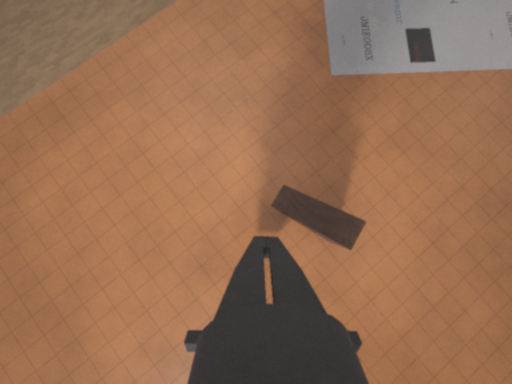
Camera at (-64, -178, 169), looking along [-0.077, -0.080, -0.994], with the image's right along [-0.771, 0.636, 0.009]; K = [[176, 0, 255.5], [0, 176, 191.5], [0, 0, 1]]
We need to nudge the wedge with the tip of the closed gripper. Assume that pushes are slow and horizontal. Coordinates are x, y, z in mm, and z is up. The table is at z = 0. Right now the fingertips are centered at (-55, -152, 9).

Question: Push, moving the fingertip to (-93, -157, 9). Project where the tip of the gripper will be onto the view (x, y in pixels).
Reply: (294, 209)

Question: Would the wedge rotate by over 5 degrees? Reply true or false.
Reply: true

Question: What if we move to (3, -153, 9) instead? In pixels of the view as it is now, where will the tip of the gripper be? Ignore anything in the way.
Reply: (213, 284)

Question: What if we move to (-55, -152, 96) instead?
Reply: (278, 277)

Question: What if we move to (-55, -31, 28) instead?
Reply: (373, 376)
